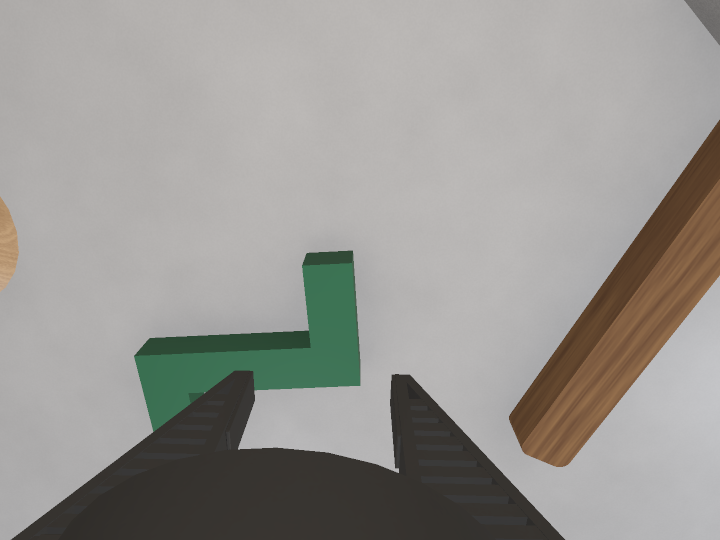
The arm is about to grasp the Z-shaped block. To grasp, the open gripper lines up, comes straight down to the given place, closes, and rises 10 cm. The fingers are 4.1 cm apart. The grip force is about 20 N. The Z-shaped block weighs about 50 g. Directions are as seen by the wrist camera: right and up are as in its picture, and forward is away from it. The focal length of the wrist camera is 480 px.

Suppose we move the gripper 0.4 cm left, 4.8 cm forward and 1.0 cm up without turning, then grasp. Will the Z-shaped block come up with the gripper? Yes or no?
No

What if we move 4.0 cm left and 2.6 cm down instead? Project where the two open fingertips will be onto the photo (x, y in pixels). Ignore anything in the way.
(122, 470) and (259, 474)

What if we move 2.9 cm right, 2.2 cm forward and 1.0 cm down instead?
(350, 400) and (469, 403)

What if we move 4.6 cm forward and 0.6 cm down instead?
(279, 372) and (383, 375)

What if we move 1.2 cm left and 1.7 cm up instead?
(213, 330) and (350, 333)

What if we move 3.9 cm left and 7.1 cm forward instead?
(202, 347) and (294, 349)

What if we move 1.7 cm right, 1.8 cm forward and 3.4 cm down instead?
(317, 472) and (438, 476)

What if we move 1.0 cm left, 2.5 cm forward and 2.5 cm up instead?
(241, 297) and (358, 300)

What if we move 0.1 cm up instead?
(254, 381) and (390, 384)
